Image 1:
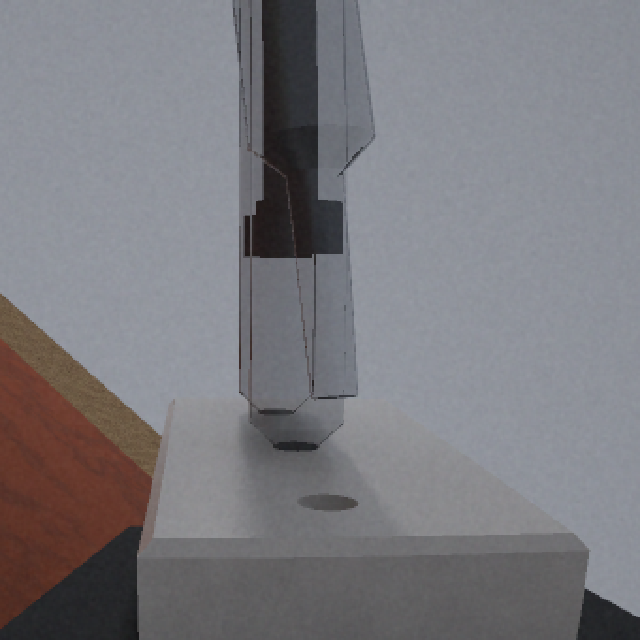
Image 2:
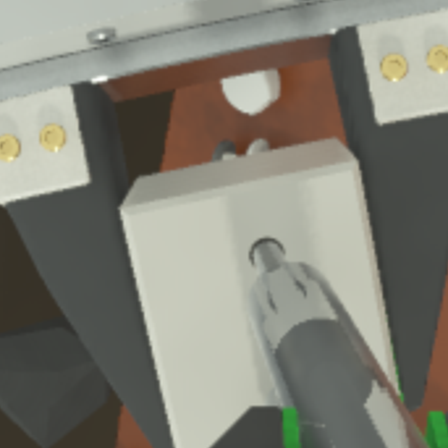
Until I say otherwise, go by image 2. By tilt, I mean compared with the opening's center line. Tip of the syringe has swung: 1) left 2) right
1
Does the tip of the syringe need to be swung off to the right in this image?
Yes.
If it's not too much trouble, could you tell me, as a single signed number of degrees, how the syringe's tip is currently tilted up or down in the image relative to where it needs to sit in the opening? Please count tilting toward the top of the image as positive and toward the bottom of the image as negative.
+5°
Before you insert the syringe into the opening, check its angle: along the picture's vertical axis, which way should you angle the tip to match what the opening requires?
Down
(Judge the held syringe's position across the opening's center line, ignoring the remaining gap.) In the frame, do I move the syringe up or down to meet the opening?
down
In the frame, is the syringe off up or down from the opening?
up
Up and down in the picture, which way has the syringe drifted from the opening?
Up
